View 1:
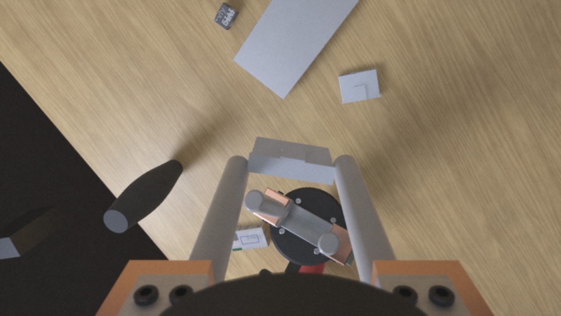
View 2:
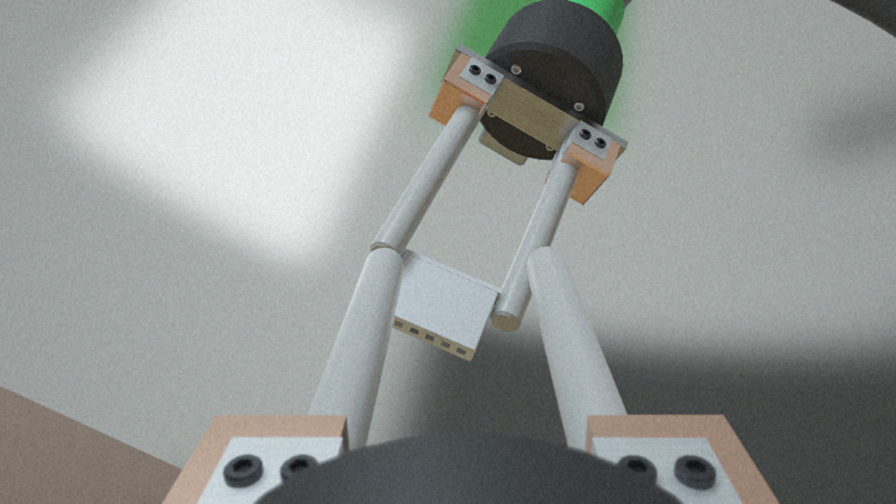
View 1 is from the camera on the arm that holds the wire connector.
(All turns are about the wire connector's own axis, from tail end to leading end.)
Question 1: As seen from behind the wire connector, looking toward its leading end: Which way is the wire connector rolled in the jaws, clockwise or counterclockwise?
Clockwise
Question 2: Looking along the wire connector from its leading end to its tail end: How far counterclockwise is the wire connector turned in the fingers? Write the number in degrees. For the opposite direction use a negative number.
10
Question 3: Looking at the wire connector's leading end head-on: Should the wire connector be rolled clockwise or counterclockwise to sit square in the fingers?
Clockwise
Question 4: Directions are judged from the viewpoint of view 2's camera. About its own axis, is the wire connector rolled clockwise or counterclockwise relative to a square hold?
Counterclockwise
